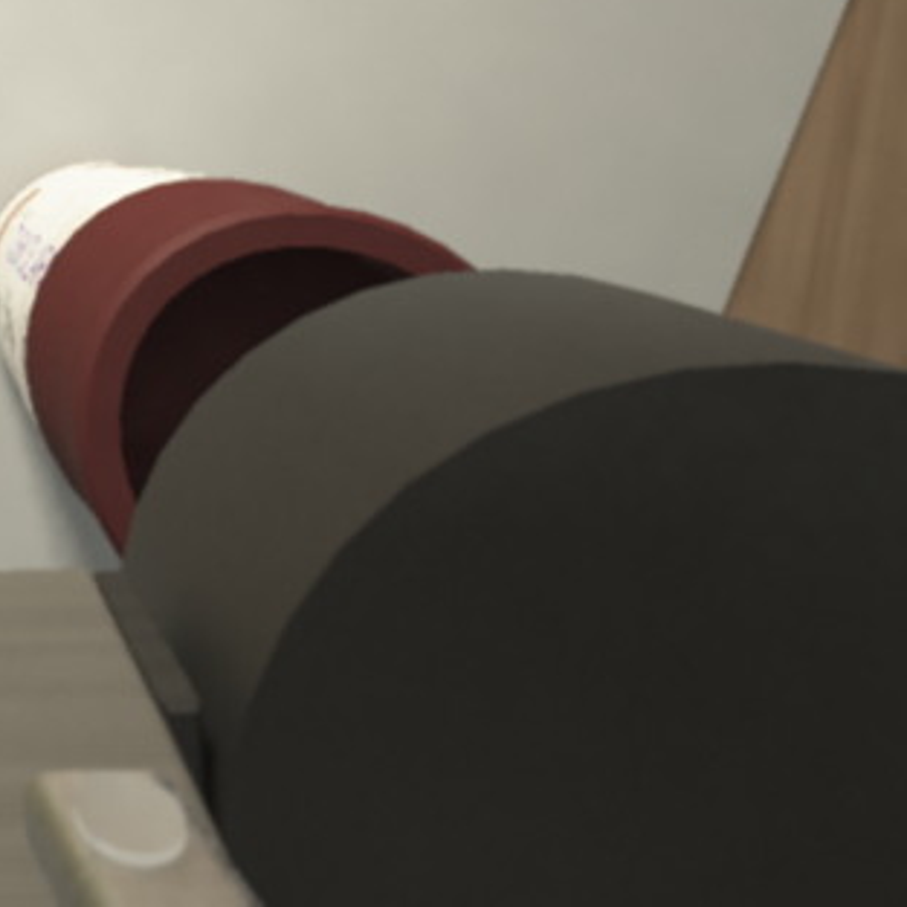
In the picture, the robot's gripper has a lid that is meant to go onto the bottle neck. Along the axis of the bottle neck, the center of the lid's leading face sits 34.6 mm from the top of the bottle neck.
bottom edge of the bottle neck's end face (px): (334, 678)
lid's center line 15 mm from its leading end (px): (689, 816)
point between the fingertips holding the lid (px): (579, 715)
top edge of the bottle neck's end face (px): (306, 213)
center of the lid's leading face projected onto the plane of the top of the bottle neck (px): (318, 490)
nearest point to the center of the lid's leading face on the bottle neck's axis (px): (517, 582)
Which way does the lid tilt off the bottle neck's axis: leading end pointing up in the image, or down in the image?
up
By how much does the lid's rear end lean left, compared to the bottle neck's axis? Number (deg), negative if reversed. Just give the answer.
-2
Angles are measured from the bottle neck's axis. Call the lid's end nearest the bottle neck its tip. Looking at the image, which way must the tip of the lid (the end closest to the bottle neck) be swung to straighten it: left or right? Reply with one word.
right
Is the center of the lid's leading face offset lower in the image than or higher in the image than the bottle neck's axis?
lower
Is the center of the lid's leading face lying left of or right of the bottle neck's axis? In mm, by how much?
0.4 mm left
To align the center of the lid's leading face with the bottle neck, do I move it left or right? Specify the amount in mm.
0.4 mm right
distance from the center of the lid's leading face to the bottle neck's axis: 5.3 mm
